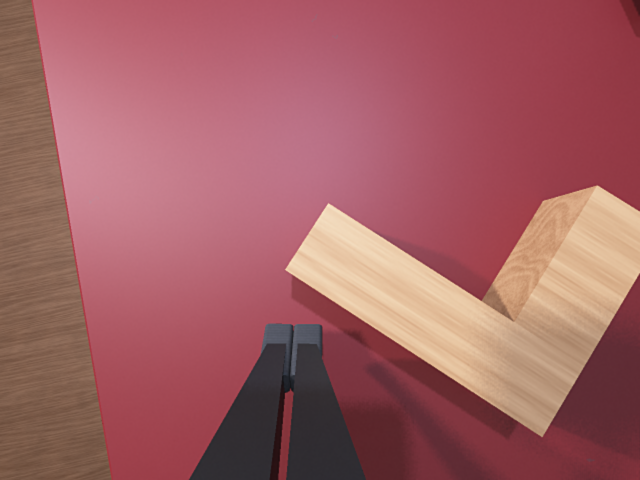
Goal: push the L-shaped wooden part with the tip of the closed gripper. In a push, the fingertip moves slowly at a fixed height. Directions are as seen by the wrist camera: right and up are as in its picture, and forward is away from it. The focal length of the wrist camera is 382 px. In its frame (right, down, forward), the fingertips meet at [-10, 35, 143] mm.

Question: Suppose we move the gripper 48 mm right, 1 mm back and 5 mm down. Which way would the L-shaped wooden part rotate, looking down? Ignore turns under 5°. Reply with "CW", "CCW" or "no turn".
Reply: no turn

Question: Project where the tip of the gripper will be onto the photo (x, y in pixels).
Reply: [422, 347]

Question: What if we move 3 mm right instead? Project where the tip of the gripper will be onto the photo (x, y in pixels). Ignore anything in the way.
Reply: [301, 332]
